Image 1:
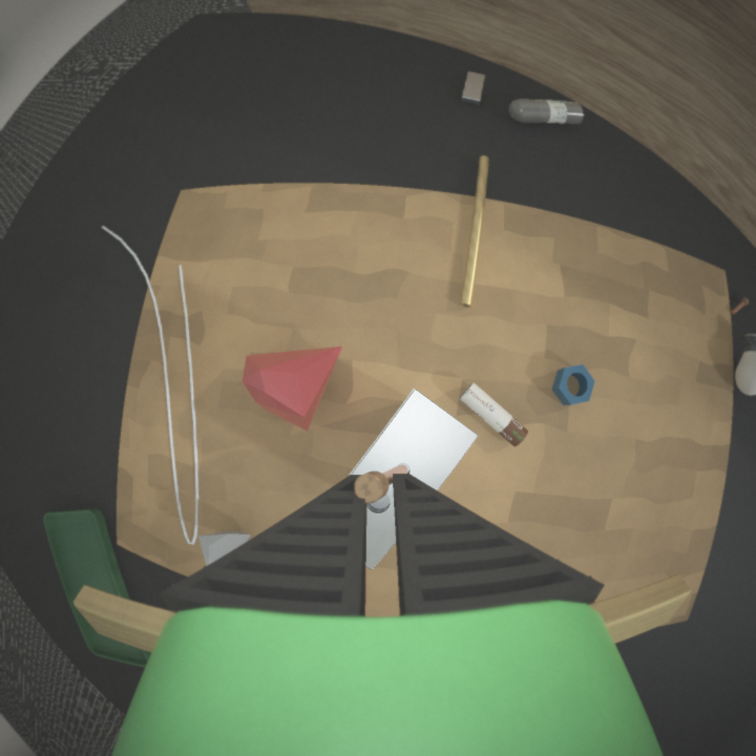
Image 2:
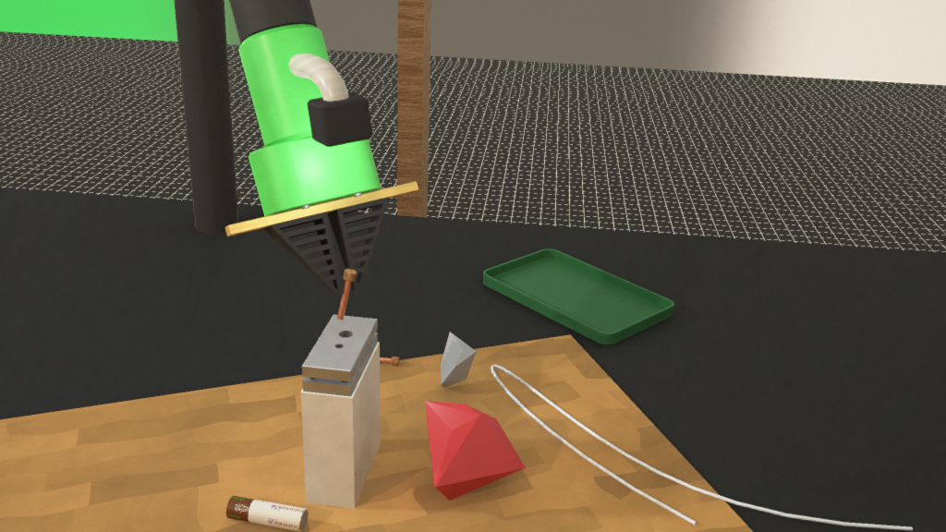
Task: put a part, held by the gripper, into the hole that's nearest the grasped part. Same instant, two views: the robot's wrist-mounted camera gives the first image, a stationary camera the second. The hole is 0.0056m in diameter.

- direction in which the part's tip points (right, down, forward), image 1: [0.32, 0.10, 0.94]
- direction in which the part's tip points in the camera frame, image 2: [-0.24, 0.92, 0.30]
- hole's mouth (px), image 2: x=339, y=346
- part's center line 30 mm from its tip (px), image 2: x=350, y=274
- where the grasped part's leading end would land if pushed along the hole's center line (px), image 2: x=341, y=348
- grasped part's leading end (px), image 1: x=401, y=470
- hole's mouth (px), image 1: x=402, y=469
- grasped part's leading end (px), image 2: x=340, y=318
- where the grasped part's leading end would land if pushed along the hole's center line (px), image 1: x=402, y=462
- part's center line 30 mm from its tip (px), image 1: x=371, y=487

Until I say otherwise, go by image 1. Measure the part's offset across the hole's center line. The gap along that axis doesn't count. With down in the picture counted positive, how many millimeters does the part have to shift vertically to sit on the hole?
2.8 mm
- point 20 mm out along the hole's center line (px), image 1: x=402, y=478

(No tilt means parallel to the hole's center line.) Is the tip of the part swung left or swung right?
It's swung right.

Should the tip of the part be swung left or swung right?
It should be swung left.

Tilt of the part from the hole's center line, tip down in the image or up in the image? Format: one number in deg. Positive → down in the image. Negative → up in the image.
0
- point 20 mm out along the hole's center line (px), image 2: x=338, y=318
